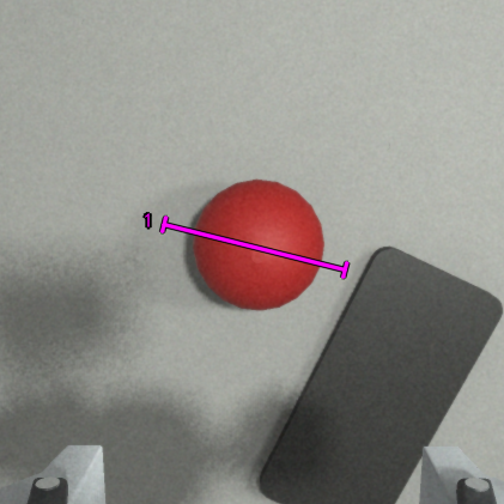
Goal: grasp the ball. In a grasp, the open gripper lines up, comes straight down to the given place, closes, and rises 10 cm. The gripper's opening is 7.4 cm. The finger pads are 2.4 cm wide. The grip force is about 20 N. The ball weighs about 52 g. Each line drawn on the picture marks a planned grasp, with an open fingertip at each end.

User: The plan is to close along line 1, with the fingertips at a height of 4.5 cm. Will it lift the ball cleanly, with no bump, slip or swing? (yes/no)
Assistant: no
